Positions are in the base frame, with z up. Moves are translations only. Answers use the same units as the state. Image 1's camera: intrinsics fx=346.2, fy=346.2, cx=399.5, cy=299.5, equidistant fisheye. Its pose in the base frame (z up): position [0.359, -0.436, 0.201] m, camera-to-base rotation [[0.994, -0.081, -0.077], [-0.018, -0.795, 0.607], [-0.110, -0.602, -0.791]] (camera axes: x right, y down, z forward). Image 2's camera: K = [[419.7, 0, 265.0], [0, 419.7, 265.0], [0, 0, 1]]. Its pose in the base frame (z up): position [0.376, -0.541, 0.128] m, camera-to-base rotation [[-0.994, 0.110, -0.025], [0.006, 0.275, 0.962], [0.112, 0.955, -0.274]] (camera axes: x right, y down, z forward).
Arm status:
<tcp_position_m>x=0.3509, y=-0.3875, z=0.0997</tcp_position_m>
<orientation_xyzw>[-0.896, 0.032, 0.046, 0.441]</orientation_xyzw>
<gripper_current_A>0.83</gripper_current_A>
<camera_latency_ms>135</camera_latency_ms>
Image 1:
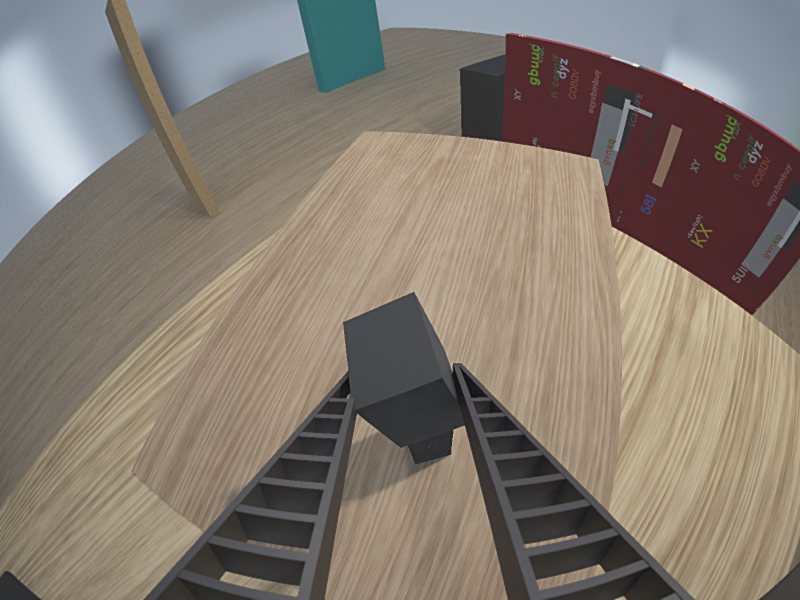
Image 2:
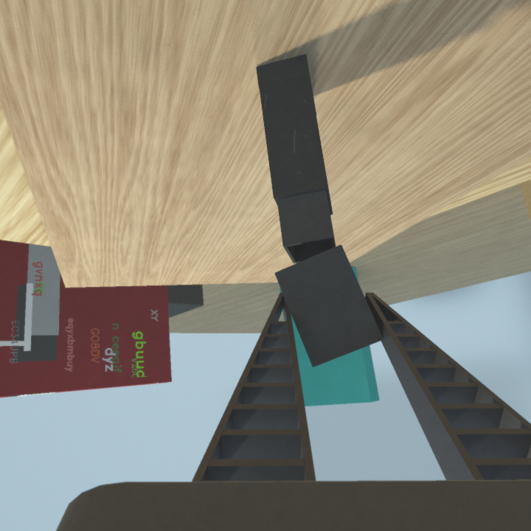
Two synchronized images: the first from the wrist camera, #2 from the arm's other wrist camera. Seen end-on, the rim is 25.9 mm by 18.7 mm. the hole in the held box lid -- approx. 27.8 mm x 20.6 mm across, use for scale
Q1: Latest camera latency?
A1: 135 ms
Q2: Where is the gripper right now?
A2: x=0.3509, y=-0.3875, z=0.0997
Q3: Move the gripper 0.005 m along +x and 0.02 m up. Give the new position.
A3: x=0.3559, y=-0.3875, z=0.1197
